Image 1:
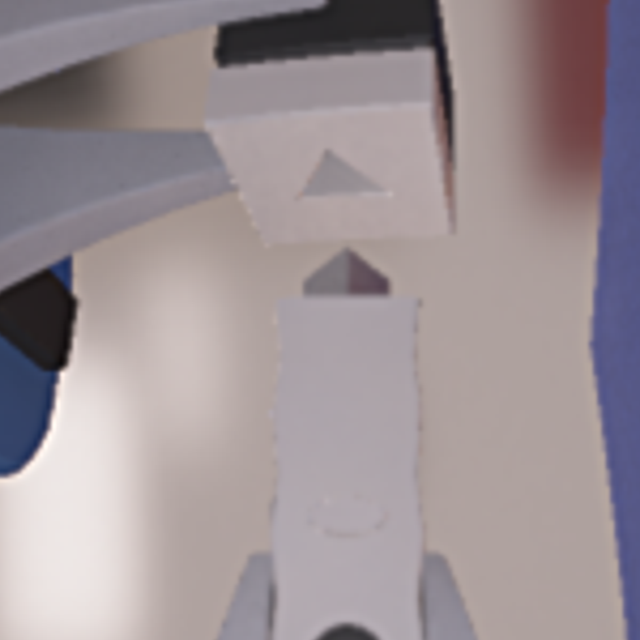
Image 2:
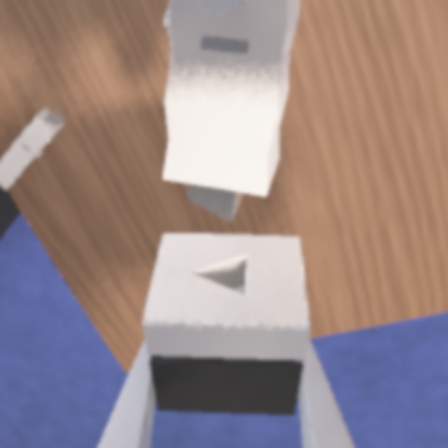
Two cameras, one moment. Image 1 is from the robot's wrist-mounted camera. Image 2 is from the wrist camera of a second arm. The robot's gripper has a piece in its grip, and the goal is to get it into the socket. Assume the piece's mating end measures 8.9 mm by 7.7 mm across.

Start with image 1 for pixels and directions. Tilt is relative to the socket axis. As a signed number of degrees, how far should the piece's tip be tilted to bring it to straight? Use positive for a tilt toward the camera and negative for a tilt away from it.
-3.7°

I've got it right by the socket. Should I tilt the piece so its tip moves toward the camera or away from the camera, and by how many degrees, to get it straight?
Tip away from the camera, 3.7°

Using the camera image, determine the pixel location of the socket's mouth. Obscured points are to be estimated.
[338, 182]

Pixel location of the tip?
[346, 268]

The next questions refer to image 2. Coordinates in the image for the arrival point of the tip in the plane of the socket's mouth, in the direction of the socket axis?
[221, 266]

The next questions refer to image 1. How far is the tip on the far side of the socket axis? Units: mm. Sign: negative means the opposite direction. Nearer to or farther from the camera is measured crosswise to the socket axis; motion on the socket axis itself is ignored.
-1.6

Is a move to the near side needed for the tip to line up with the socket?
No

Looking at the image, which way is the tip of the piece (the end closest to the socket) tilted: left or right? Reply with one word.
left

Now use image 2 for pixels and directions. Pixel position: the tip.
[221, 205]

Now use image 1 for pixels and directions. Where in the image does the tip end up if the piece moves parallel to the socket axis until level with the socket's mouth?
[351, 174]

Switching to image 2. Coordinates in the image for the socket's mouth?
[228, 273]

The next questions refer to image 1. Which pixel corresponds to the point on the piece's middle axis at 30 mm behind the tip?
[347, 566]

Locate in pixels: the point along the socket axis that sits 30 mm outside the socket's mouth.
[323, 446]

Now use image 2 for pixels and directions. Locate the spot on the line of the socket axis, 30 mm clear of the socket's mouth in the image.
[230, 90]

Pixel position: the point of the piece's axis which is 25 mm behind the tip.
[235, 37]

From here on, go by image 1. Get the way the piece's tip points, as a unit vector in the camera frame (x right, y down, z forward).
[0.00, -0.98, 0.18]

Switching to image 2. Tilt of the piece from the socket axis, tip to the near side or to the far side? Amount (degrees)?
Near side, 1.8°

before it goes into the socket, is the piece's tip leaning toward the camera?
yes
